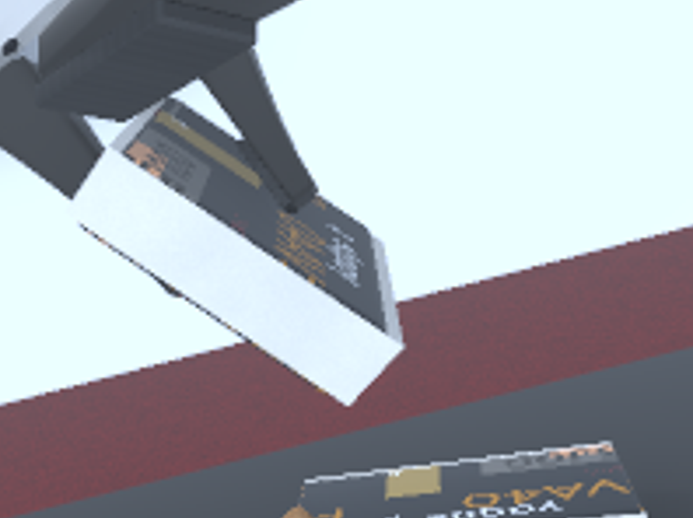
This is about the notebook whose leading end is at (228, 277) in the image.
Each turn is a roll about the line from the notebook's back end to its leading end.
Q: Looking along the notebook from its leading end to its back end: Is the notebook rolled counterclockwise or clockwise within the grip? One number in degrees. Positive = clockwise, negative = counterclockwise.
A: -17
